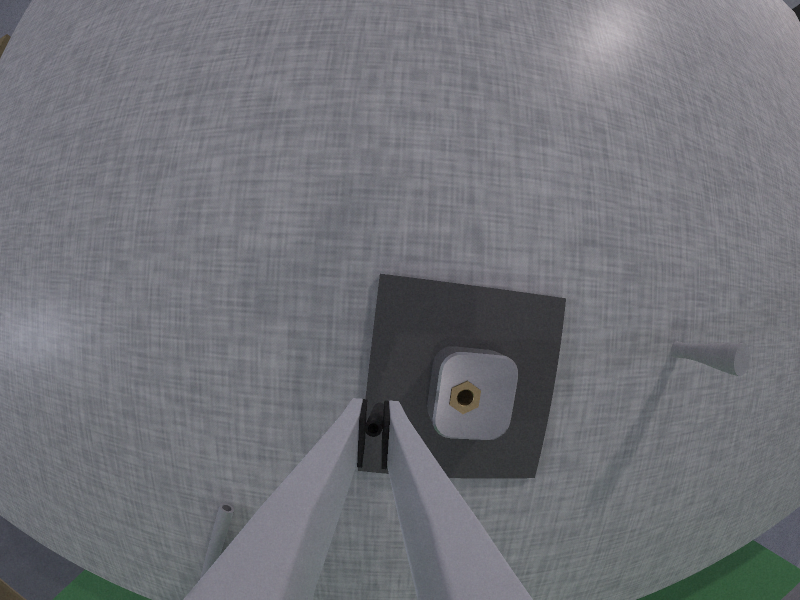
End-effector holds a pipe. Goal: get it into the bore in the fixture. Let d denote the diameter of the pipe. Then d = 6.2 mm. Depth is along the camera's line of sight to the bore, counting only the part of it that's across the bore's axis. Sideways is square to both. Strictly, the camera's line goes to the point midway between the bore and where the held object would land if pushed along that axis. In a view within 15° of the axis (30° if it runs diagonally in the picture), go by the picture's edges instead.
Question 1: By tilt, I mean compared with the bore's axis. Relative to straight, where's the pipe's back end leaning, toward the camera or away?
It's leaning toward the camera.

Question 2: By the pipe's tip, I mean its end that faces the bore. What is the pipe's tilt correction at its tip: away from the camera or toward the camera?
The tip needs 9° toward the camera.

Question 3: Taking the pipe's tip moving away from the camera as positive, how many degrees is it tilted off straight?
9°

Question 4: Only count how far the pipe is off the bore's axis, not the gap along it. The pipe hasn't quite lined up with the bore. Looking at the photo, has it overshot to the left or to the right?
It has overshot to the left.

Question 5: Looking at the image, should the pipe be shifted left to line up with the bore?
No
